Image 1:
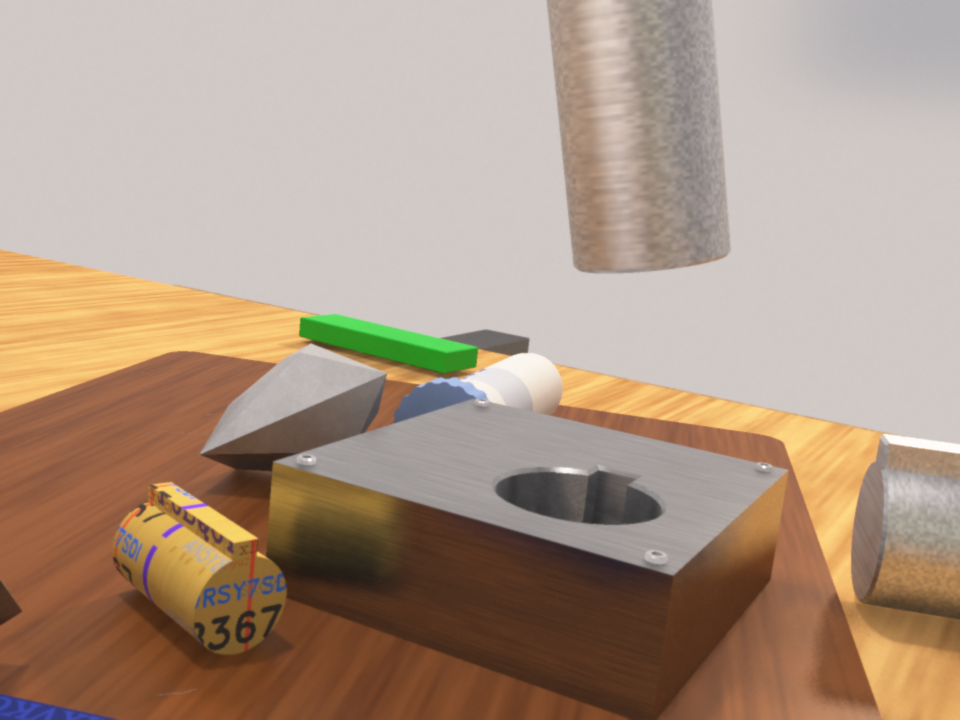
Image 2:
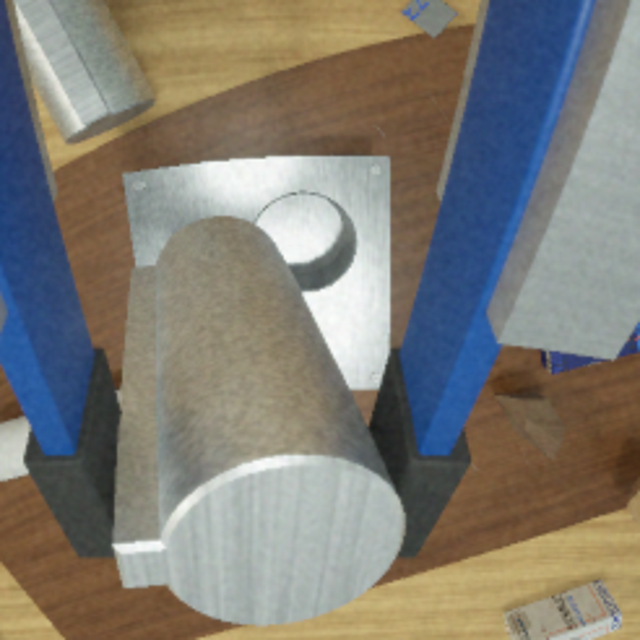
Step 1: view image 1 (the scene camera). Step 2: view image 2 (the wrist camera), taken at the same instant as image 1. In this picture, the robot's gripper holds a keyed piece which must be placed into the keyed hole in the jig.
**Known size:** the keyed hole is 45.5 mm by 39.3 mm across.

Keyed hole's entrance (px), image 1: (578, 493)
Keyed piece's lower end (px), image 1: (651, 261)
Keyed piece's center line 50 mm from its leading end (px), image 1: (633, 56)
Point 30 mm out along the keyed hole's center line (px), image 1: (594, 369)
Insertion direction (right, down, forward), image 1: [-0.11, 0.98, 0.18]
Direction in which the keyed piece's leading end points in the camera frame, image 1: [0.12, 0.97, 0.19]
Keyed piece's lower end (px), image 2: (219, 275)
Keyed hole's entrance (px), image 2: (304, 243)
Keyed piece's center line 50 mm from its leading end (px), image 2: (239, 354)
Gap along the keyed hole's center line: 53.9 mm
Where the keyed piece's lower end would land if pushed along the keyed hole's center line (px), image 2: (225, 248)
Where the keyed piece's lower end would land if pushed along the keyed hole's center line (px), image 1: (623, 467)
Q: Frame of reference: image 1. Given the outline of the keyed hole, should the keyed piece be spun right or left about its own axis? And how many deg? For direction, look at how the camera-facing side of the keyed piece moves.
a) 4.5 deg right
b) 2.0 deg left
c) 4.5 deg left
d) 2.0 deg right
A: a
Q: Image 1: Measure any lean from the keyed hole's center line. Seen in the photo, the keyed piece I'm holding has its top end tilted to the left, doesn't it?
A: Yes
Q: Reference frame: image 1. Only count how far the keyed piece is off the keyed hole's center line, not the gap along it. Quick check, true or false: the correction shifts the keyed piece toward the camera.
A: True
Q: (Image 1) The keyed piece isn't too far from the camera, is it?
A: Yes, it is.
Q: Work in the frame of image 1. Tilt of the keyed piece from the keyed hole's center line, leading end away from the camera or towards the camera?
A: Away
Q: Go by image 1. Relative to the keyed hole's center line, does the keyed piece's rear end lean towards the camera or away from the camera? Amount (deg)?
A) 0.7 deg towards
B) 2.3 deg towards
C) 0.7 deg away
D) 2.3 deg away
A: B
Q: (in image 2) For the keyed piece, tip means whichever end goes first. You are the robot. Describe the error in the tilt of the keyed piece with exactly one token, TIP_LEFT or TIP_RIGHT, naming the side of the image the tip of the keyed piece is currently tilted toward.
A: TIP_LEFT
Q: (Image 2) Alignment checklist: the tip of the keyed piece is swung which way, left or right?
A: left
